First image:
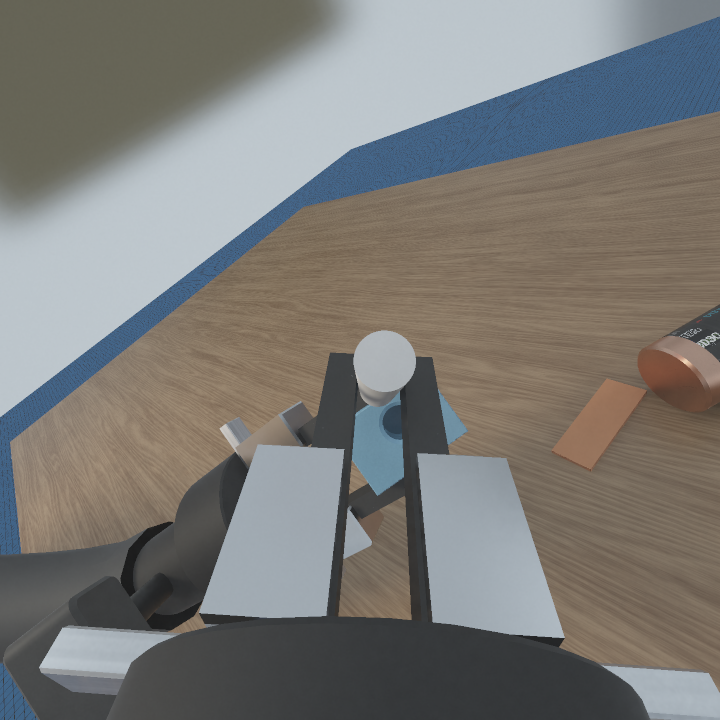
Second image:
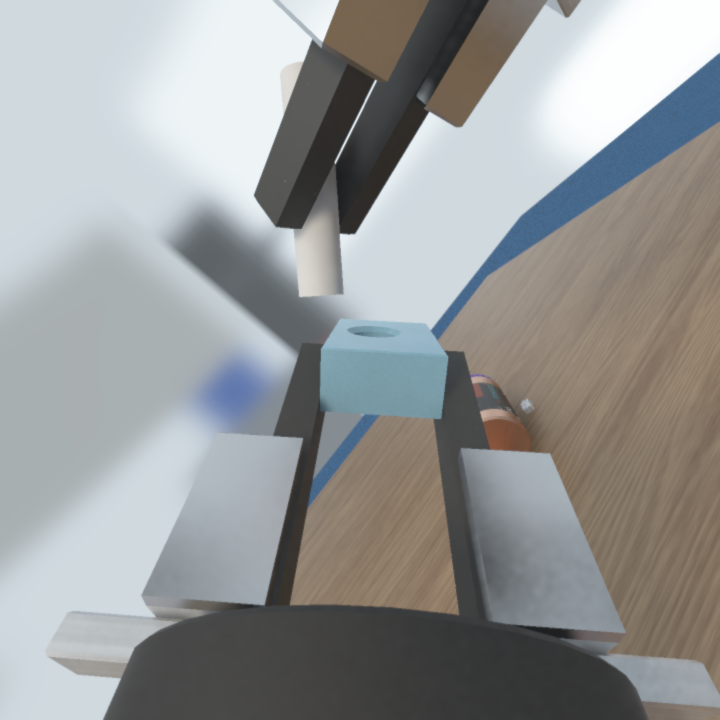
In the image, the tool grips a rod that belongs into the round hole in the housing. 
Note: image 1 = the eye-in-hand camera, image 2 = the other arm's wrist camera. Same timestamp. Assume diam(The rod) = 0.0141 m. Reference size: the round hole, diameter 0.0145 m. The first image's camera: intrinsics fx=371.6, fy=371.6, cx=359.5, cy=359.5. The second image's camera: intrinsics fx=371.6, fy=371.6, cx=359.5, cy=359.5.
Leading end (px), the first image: (377, 388)
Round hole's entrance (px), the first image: (400, 422)
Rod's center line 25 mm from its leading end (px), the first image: (379, 380)
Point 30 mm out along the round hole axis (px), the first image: (407, 434)
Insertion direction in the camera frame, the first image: [0.03, 0.04, 1.00]
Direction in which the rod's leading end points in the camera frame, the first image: [0.02, 0.18, 0.98]
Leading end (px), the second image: (321, 295)
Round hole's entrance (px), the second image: (374, 331)
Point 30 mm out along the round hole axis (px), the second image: (380, 233)
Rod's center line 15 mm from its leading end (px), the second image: (317, 246)
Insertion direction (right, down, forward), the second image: [-0.05, 0.96, 0.27]
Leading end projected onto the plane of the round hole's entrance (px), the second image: (321, 327)
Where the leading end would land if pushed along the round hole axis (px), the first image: (377, 387)

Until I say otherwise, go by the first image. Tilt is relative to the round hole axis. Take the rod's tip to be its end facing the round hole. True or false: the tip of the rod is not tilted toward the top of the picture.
True

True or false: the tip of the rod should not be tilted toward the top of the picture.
False

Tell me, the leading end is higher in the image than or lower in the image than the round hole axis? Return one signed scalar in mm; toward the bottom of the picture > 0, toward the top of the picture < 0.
-15

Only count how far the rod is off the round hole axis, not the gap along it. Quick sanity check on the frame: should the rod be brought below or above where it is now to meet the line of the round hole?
Below

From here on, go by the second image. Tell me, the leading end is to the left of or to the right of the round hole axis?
Left

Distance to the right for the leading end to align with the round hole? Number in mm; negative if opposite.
17
